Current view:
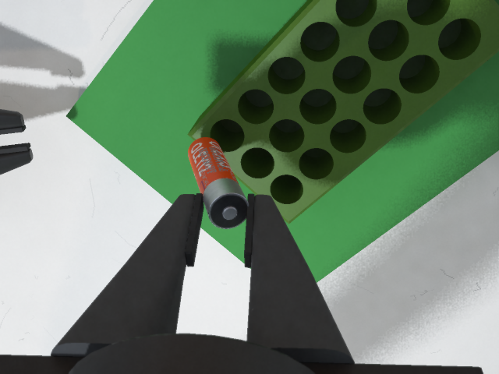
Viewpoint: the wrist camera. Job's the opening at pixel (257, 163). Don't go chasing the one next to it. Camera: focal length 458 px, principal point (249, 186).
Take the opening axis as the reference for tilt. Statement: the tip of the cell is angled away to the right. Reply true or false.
false
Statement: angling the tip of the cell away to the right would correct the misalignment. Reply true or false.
true
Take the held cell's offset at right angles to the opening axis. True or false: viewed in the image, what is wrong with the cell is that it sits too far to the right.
False
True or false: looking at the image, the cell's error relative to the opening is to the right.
False
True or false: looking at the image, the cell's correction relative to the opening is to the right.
True
